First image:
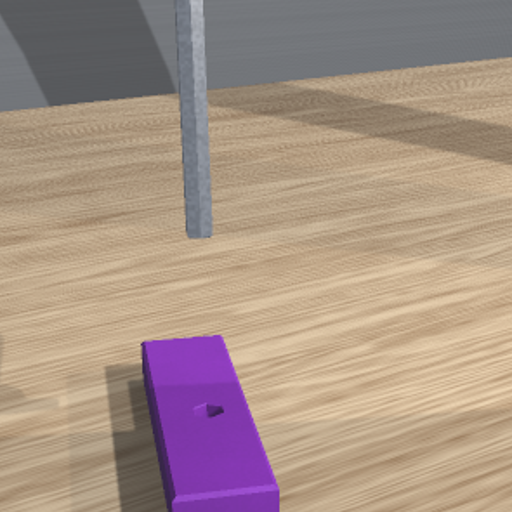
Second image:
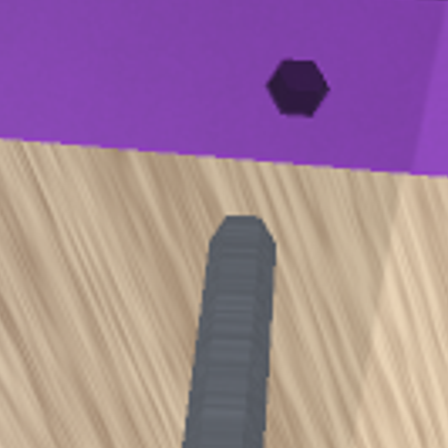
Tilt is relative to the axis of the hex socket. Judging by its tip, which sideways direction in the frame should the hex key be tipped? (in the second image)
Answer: Right
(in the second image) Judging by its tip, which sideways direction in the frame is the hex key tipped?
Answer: Left
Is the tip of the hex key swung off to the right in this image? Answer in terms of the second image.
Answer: No.
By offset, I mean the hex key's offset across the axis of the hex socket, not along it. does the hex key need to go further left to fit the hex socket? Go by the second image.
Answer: no
